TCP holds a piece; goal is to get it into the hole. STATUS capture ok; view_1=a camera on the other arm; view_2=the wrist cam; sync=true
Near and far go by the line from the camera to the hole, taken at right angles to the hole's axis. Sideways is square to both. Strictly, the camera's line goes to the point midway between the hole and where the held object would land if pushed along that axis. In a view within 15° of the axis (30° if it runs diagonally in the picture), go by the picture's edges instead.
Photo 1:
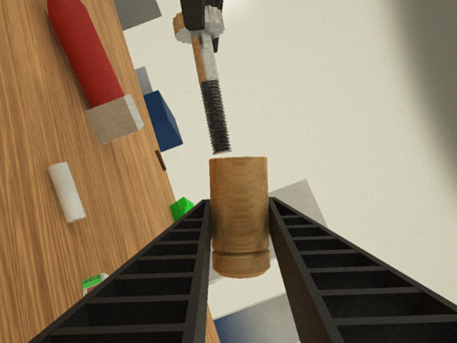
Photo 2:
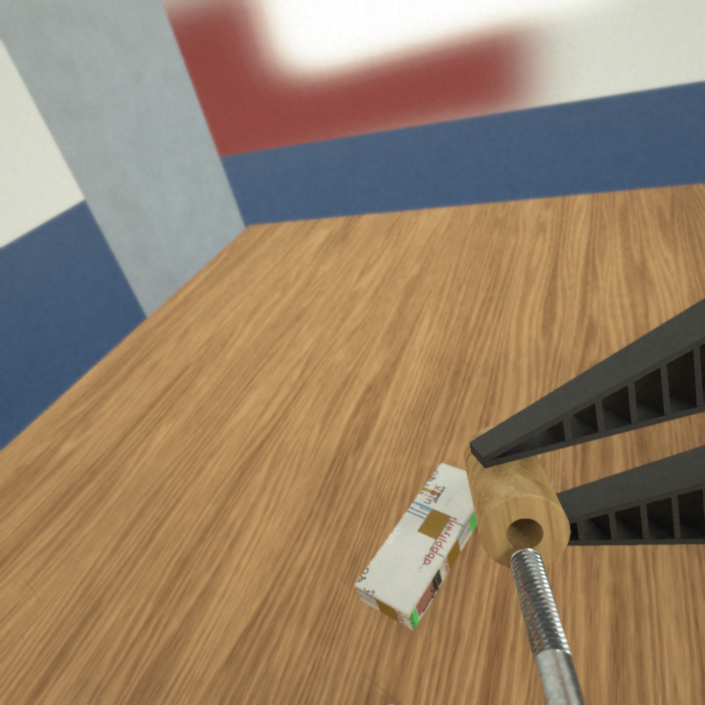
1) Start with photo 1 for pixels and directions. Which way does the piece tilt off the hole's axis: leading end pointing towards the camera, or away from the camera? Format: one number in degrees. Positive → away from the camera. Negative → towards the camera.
-1
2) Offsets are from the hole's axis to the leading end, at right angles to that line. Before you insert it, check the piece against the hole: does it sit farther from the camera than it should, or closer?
Farther
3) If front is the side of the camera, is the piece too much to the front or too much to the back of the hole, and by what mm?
Too much to the back, 0.9 mm.
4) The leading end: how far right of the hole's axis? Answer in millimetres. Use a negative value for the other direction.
-5.8
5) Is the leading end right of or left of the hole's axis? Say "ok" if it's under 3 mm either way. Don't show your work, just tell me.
left
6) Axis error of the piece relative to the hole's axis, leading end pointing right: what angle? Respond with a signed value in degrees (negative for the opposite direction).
9
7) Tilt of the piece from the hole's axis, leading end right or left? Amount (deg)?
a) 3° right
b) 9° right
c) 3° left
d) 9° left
b
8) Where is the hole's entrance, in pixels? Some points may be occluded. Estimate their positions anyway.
(237, 157)
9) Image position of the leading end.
(222, 153)
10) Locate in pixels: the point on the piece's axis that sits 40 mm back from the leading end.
(203, 50)
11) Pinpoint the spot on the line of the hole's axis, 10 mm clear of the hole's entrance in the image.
(237, 131)
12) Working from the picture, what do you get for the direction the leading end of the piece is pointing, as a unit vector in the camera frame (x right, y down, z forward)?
[0.18, 0.98, 0.00]
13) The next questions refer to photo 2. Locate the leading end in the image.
(525, 559)
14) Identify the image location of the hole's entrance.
(524, 533)
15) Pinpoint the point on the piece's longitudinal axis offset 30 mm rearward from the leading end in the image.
(556, 673)
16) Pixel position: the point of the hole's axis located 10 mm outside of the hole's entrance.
(533, 559)
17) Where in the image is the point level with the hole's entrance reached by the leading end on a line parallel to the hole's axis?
(524, 554)
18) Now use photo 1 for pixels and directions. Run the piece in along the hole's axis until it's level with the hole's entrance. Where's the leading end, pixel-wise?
(222, 158)
